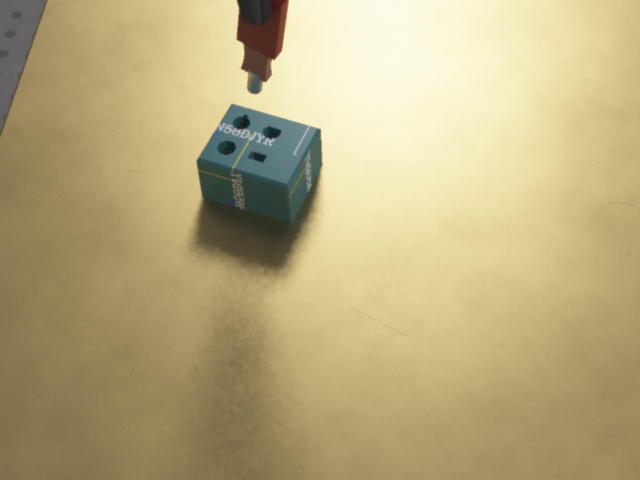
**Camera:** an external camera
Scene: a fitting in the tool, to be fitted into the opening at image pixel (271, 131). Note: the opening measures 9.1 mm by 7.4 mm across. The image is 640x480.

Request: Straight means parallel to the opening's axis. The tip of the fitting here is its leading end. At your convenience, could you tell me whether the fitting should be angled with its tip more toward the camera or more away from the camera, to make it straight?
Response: Toward

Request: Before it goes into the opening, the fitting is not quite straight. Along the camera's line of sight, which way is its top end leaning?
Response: Toward the camera

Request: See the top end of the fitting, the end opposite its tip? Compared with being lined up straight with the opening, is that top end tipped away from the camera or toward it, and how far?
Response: Toward the camera, 9 degrees.

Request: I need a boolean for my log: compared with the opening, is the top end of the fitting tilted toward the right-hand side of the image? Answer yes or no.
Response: yes

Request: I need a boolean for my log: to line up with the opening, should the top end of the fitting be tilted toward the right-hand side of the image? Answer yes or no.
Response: no

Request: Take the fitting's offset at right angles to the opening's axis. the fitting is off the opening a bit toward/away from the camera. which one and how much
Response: away, 3.0 mm

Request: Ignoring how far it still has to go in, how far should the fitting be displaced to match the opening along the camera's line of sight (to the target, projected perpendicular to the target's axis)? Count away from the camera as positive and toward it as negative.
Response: -3.0 mm

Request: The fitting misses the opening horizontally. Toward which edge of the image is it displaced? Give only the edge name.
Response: left

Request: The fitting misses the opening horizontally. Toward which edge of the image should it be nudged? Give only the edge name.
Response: right

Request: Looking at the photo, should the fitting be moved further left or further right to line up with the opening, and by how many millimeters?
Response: Further right, 6.7 mm

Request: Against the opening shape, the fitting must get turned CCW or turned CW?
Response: CCW

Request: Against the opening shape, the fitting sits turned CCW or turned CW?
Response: CW
